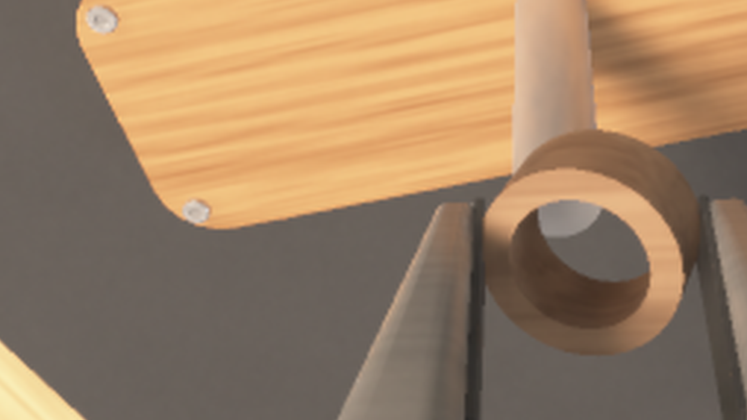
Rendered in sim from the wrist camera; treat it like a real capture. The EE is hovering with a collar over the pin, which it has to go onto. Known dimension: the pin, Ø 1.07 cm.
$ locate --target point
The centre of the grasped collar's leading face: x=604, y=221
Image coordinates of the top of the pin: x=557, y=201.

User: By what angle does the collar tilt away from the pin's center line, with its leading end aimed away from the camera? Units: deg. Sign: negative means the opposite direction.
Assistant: 10

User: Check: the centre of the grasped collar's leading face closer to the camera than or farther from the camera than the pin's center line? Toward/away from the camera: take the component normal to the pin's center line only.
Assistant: Closer

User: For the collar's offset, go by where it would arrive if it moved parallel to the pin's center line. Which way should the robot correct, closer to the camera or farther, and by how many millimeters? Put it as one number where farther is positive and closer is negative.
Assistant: +3 mm
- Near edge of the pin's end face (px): x=555, y=164
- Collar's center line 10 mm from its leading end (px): x=580, y=263
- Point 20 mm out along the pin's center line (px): x=561, y=310
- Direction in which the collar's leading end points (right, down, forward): [0.27, -0.48, 0.83]
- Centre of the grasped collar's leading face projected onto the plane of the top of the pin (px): x=601, y=180
